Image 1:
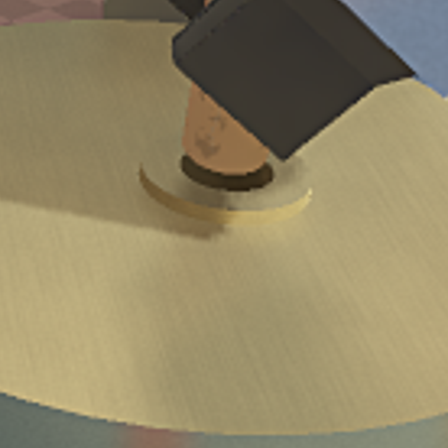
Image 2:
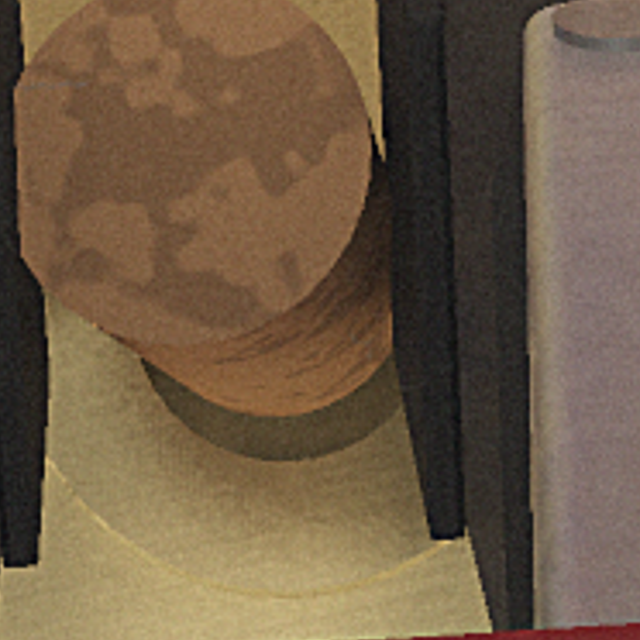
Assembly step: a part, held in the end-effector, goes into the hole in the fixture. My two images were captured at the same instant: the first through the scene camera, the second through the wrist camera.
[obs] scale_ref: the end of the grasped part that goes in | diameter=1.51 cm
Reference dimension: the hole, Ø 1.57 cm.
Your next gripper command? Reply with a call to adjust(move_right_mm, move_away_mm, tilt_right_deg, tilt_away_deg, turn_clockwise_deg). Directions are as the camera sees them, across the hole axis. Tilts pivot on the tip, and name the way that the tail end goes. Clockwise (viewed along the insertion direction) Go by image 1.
adjust(0.8, 0.5, -4, 8, 0)
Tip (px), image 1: [224, 147]
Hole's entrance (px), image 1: [226, 168]
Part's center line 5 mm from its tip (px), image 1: [230, 122]
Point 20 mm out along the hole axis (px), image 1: [243, 56]
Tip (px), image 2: [274, 275]
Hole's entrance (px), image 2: [281, 309]
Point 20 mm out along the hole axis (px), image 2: [284, 208]
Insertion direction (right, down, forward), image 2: [0.03, 0.41, 0.91]
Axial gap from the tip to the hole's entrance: 3.9 mm
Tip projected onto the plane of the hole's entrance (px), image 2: [274, 294]
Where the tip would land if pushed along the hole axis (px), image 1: [221, 169]
